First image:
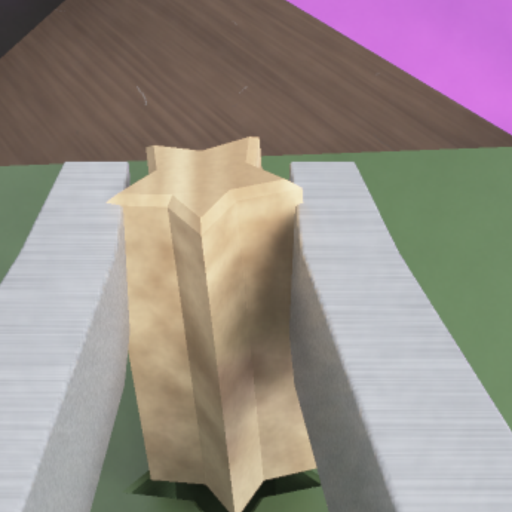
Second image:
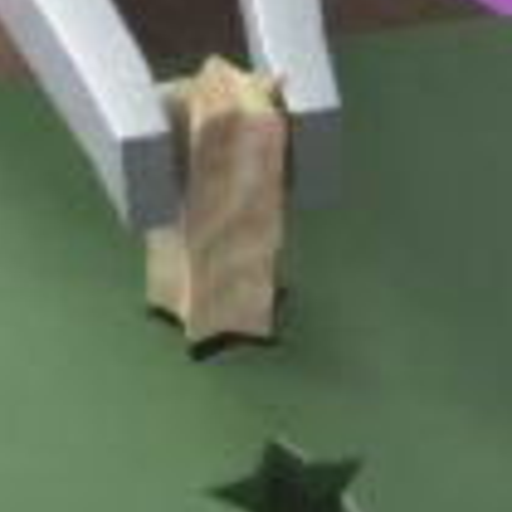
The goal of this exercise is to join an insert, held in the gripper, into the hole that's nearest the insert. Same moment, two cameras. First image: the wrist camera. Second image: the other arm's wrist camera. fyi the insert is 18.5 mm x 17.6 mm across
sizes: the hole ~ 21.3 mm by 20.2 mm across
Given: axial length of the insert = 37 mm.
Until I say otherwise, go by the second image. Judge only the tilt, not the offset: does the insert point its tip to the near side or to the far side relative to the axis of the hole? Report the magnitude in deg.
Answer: Near side, 1.0 degrees
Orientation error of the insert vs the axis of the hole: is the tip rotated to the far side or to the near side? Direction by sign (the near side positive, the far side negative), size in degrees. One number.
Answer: 1.0
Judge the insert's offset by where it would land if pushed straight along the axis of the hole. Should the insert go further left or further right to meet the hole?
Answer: right
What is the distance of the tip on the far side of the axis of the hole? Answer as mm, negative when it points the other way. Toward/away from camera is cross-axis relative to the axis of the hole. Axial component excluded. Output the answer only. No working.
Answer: 0
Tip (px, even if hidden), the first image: [234, 459]
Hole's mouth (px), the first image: [225, 464]
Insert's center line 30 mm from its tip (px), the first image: [208, 235]
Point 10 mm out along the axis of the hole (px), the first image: [223, 396]
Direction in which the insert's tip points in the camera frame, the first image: [0.10, 0.83, 0.55]
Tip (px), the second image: [216, 310]
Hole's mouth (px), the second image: [224, 313]
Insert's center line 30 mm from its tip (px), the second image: [226, 133]
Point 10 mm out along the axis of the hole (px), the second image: [222, 258]
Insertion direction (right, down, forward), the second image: [-0.08, 0.77, 0.63]
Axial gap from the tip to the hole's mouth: 1 mm
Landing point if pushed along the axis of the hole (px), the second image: [216, 314]
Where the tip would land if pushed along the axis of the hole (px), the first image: [234, 464]
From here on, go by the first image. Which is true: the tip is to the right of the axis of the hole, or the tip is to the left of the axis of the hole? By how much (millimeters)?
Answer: Right, 1 mm
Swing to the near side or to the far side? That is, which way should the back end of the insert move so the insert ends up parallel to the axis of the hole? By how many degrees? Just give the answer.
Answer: Far side, 0.3 degrees
